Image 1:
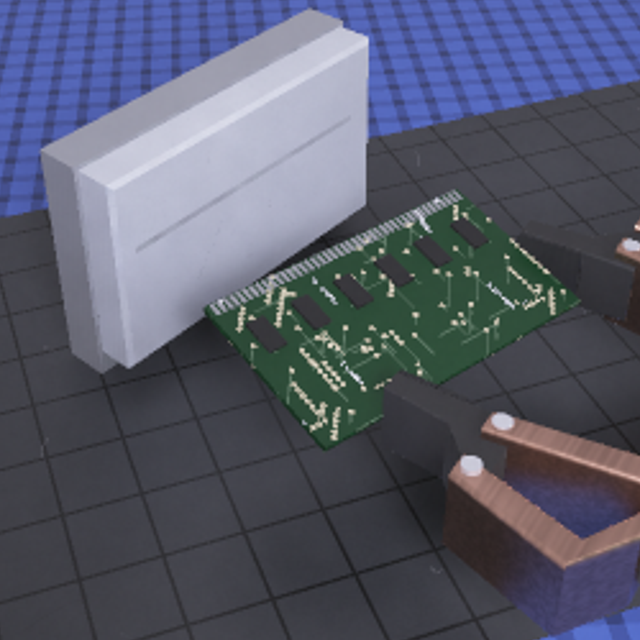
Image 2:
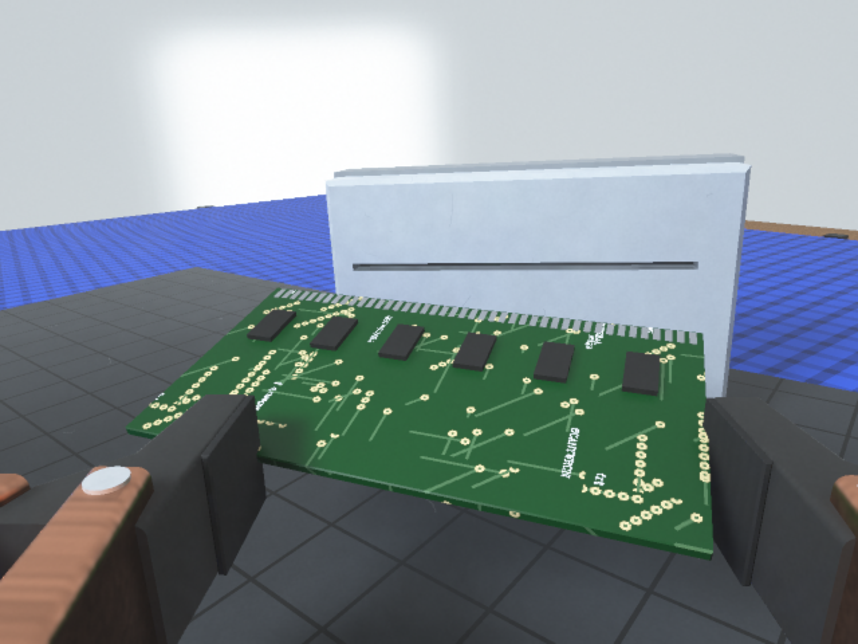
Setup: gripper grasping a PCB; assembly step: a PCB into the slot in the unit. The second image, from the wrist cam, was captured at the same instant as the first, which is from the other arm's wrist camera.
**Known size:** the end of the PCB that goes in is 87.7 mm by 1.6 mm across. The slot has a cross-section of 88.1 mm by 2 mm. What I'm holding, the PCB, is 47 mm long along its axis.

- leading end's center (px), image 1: (338, 245)
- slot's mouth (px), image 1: (250, 179)
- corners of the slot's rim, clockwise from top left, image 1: (140, 244), (346, 117), (346, 122), (140, 250)
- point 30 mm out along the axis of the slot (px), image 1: (331, 219)
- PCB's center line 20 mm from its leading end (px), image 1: (388, 296)
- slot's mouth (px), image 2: (515, 266)
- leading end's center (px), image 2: (465, 310)
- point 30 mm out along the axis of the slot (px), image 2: (506, 298)
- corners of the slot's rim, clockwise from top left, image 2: (358, 263), (691, 261), (690, 269), (359, 270)
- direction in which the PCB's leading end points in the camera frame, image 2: [0.33, -0.53, 0.78]
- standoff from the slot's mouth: 38.5 mm
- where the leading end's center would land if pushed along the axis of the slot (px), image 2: (487, 267)
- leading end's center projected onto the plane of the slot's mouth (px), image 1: (232, 191)
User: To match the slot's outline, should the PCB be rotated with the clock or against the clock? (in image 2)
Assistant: against
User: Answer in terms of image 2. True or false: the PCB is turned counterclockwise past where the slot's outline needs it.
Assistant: False
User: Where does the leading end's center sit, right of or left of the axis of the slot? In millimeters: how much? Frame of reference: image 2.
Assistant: 7.4 mm left
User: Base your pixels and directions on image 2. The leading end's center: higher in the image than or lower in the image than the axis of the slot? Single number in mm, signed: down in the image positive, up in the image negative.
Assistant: +0.5
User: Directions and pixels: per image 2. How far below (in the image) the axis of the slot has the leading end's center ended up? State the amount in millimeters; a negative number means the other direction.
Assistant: +0.5
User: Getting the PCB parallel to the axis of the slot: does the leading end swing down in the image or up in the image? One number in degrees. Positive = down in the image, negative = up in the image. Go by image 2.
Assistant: +15
